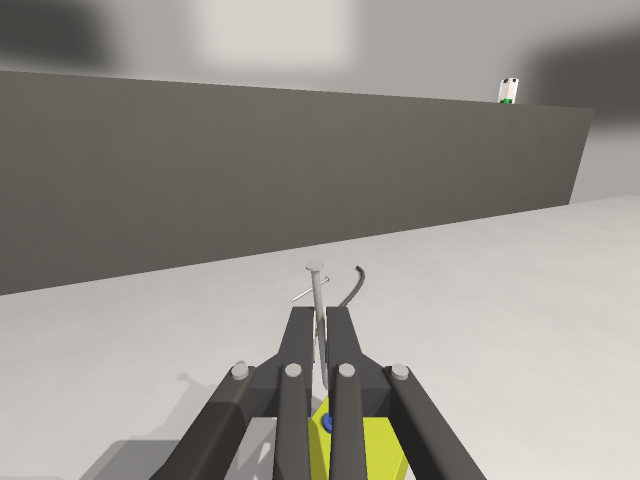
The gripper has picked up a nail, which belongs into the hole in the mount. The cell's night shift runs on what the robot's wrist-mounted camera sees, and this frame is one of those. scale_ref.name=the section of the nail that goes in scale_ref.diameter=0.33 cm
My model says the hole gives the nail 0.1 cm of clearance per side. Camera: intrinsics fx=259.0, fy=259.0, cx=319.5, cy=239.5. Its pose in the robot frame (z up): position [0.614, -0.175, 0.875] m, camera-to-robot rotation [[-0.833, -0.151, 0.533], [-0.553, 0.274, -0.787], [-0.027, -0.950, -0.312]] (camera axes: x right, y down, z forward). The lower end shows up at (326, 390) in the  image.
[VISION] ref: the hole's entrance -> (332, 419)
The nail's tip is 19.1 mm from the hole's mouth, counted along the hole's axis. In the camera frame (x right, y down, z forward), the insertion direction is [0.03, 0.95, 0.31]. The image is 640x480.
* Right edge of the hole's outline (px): (338, 419)
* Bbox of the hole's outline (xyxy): [327, 414, 338, 425]
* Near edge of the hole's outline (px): (333, 425)
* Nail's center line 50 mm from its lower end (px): (318, 301)
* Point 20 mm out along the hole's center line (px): (332, 389)
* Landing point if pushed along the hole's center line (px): (327, 419)

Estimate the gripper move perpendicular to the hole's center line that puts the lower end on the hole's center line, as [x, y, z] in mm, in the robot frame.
[-2.2, -1.3, 0.0]

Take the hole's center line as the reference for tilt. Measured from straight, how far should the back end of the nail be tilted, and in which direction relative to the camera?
3°, away from the camera

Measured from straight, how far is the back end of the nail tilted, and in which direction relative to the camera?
3°, toward the camera

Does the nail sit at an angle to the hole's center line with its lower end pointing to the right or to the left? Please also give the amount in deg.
Right, 3°

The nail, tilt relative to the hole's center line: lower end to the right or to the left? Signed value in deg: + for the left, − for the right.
-3

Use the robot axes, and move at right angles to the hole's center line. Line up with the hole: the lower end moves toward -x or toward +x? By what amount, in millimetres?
-x, 2.2 mm

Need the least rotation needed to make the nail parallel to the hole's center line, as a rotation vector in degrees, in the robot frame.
[4, -1, 0]

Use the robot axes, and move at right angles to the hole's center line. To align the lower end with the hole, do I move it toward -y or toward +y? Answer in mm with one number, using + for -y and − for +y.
1.3
